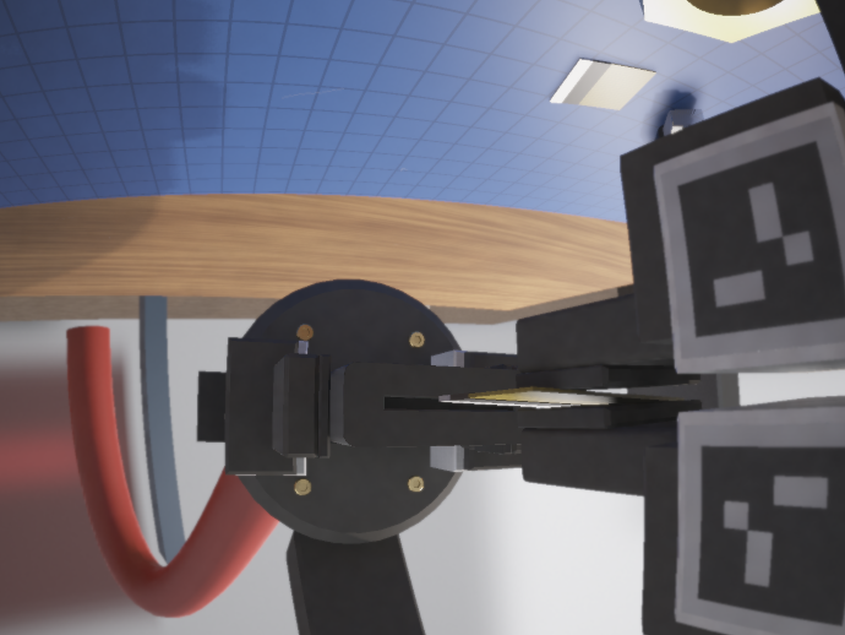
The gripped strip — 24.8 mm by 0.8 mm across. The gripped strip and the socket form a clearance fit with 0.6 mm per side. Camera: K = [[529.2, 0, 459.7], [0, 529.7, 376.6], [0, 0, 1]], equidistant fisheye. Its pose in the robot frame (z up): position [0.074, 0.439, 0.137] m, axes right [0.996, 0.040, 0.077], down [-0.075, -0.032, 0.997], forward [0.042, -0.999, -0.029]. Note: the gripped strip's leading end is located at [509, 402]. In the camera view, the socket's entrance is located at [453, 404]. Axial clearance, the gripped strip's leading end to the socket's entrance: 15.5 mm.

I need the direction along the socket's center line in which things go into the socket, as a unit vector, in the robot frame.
[-0.40, -0.92, 0.01]
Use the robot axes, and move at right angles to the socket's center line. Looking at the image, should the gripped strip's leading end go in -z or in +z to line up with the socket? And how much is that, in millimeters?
0 mm
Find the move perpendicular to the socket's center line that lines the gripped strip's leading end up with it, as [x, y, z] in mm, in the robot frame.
[-2.6, 1.1, -0.4]
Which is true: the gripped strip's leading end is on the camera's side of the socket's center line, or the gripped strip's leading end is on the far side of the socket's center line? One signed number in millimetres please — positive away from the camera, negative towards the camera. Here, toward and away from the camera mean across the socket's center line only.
+3
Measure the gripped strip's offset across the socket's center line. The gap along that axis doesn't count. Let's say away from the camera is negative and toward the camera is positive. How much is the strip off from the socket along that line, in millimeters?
-3 mm
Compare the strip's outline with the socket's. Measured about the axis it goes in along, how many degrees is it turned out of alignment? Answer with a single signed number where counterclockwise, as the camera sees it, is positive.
-1.9 degrees
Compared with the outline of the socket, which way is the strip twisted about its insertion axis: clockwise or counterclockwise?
It's twisted clockwise.
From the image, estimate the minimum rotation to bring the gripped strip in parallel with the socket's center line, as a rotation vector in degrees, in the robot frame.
[0, 0, 0]
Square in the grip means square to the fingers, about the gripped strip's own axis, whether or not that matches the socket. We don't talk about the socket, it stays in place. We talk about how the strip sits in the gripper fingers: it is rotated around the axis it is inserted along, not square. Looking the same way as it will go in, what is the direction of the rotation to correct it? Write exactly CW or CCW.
CCW
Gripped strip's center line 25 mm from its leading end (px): [615, 395]
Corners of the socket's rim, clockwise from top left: [385, 396], [513, 399], [513, 410], [385, 408]
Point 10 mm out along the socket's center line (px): [478, 402]
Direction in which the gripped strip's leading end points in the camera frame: [-0.43, 0.08, 0.90]
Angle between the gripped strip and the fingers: 8.4°
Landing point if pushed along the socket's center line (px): [467, 405]
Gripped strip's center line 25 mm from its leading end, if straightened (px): [615, 396]
